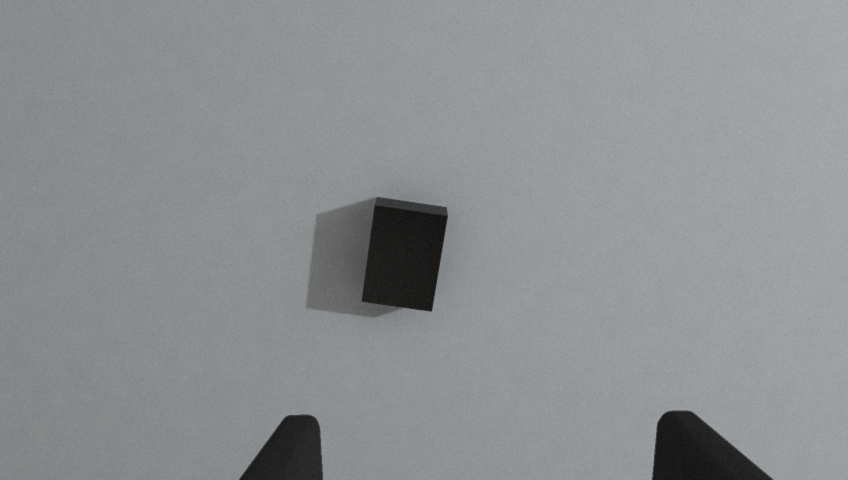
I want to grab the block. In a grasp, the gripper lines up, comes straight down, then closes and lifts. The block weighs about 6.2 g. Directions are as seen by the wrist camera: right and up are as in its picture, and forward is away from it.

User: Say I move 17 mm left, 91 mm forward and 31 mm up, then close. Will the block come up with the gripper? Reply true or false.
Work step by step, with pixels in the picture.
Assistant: Open fingertips: (310, 257) and (498, 255)
Their height above the table: 7 mm
Way in: clear.
The fingers overlap it by 4 mm from their tips.
Width at the pads: 23 mm
Once gripped, the pads press on it head-on.
Weight: about 6.2 g
Center of mass: (404, 254), 0 mm horizontally from the middle of where it's gripped
The pads can hold that.
Answer: true

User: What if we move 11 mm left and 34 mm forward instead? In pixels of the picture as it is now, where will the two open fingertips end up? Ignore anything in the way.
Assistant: (293, 409) and (551, 406)

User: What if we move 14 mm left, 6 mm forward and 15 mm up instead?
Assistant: (245, 362) and (562, 358)

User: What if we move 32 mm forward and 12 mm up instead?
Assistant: (343, 355) and (605, 352)

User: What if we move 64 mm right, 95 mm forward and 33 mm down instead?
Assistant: (578, 470) and (763, 468)
